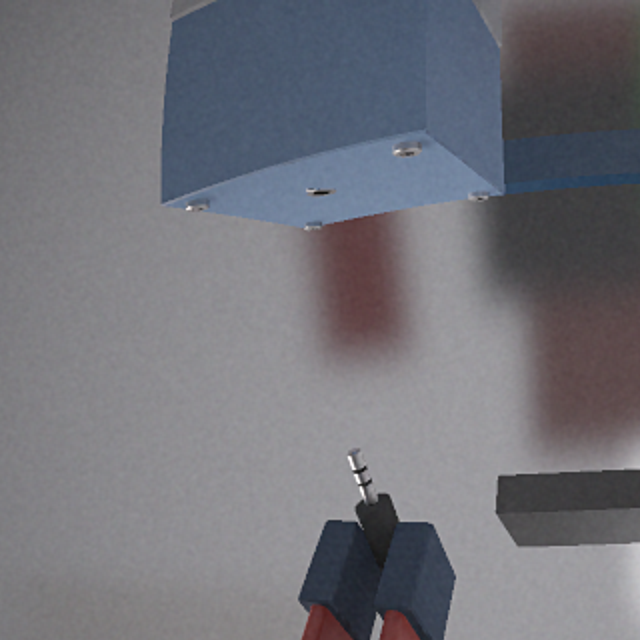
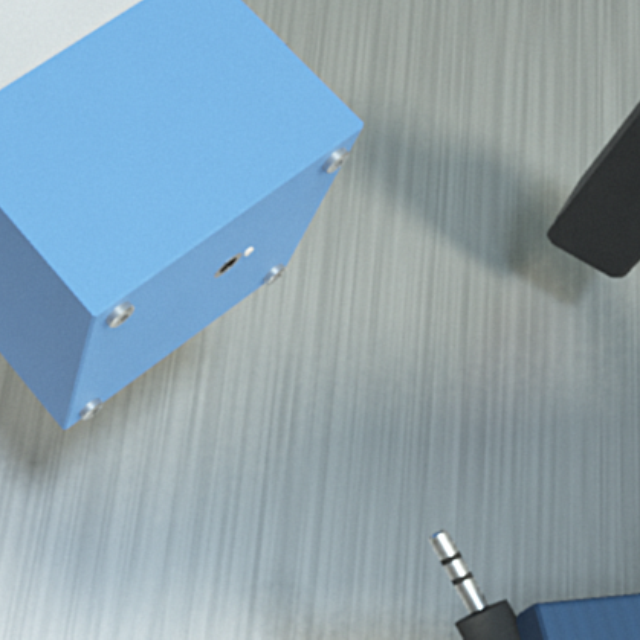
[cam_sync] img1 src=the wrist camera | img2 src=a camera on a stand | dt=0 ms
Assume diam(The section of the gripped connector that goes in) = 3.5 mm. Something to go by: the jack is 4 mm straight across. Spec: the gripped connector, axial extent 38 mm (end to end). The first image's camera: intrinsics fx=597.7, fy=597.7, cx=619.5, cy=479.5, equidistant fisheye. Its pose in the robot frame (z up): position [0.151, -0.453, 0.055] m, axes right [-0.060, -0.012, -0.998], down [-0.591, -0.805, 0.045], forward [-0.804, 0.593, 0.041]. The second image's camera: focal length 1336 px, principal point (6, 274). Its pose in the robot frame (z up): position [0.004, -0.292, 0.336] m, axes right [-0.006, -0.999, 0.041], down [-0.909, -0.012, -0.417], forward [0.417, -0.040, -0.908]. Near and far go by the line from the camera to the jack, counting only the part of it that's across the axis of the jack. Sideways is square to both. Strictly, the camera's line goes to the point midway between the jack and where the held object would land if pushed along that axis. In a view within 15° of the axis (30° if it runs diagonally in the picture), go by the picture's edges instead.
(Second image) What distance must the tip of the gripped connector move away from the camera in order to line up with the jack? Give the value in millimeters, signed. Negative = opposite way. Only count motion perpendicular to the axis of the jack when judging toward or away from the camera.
3
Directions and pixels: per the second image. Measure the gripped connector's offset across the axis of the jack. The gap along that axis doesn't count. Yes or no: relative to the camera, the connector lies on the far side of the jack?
No
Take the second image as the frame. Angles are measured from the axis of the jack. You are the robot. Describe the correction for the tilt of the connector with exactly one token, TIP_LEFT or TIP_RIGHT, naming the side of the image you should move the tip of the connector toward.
TIP_LEFT
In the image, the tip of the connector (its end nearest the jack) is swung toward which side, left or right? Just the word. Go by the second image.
right
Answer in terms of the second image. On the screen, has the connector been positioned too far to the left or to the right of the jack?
It has been positioned too far to the left.
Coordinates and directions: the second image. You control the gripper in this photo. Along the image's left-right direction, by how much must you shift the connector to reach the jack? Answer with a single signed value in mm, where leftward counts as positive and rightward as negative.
-4 mm
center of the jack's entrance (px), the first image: (321, 192)
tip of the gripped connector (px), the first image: (353, 450)
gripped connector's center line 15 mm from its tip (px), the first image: (373, 506)
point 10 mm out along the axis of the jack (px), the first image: (323, 237)
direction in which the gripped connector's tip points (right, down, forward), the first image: [-0.15, -0.87, -0.48]
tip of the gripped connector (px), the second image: (436, 532)
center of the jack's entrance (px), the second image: (228, 265)
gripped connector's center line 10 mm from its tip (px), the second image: (467, 588)
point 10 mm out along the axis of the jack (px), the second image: (265, 306)
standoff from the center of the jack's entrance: 58 mm
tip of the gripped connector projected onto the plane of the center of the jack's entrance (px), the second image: (207, 278)
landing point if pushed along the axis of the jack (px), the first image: (329, 196)
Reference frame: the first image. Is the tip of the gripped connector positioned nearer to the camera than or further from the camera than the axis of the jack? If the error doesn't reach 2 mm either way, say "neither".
further
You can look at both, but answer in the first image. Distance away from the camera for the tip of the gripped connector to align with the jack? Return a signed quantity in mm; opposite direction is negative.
-5
